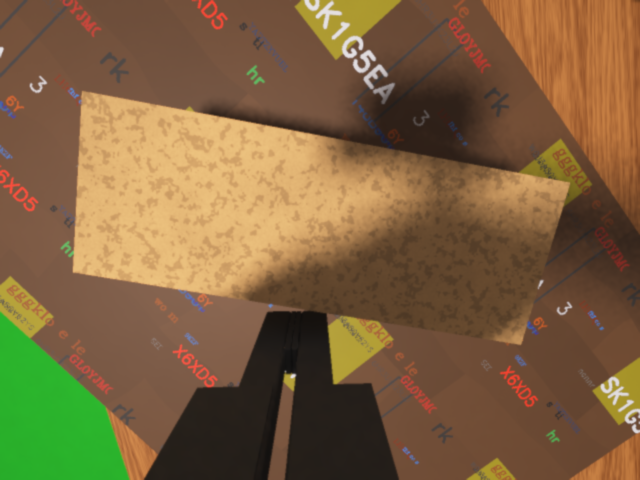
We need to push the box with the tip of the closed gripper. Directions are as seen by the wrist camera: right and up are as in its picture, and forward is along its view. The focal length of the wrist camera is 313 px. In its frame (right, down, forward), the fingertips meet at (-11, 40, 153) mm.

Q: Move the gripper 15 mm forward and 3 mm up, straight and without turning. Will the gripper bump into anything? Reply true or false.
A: false

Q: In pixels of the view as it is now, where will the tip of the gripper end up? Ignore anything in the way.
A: (298, 309)

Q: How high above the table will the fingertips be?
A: 31 mm
